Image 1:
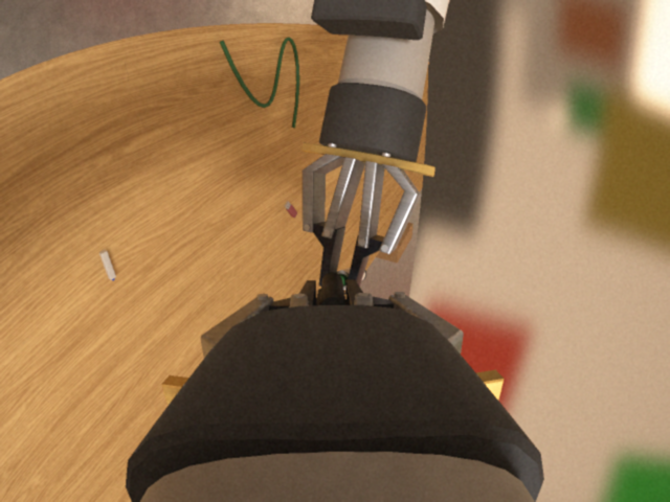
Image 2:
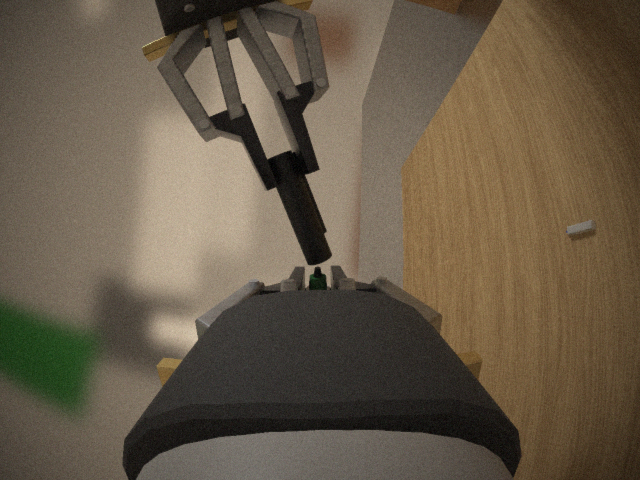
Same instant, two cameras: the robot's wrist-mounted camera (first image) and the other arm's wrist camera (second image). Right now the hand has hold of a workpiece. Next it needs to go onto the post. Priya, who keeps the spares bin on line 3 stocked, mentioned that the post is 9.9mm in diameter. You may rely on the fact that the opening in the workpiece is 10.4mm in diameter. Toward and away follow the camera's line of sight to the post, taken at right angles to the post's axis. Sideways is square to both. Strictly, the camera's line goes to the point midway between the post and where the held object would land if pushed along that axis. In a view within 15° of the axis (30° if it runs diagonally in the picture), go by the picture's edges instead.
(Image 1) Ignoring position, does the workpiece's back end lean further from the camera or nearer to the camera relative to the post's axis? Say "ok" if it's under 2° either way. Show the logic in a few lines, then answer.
Leading end at [332, 281]
30 mm back along its center line: [332, 294]
If it were straight, that would be at [315, 288]
The difference has a component of 12.3 px nearer to the camera
At about 1.63 px/mm, that's 12.3 / 1.63 = 7.5 mm
Its back end leans asin(7.5 / 30) = 14° that way, so its leading end points further from the camera
So: Nearer
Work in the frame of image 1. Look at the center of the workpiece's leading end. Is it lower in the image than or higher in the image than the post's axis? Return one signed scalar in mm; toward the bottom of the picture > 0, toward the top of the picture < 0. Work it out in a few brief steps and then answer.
Leading end at [332, 281], post at [336, 282]
Gap along the axis ≈ 4.8 mm
Pushed straight on, it lands at [334, 281]
Its miss has a component of 1.8 px toward the top of the picture
Scale that way ≈ 1.48 px/mm
Offset = 1.8 / 1.48 = 1.2 mm
So: -1.2
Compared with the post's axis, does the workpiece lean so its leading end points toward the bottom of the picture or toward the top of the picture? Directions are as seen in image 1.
Up
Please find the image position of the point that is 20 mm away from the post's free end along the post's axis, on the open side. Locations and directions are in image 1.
[326, 286]
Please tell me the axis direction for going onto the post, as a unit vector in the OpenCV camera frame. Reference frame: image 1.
[0.31, -0.03, 0.95]
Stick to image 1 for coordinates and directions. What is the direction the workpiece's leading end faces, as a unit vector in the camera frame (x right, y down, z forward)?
[-0.02, -0.15, 0.99]
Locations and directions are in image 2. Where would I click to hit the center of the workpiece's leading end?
[319, 259]
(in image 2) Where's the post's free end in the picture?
[317, 267]
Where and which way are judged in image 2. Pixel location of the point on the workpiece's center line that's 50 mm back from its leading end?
[283, 167]
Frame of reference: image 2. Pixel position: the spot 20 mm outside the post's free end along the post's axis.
[316, 230]
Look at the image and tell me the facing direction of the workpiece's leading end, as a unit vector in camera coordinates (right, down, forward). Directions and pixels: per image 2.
[0.36, 0.90, 0.25]
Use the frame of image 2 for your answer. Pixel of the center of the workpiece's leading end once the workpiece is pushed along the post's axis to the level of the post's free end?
[320, 268]
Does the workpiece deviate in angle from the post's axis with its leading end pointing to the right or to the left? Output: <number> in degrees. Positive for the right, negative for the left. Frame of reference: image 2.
20
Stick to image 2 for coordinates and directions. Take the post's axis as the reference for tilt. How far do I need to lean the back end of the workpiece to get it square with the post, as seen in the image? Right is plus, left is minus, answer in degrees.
20°
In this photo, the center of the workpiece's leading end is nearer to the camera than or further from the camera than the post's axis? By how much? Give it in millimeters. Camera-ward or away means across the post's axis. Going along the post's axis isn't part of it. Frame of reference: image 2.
Nearer, 0.6 mm
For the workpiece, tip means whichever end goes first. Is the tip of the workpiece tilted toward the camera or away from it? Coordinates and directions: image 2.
toward
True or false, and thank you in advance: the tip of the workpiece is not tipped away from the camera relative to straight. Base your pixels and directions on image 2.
True
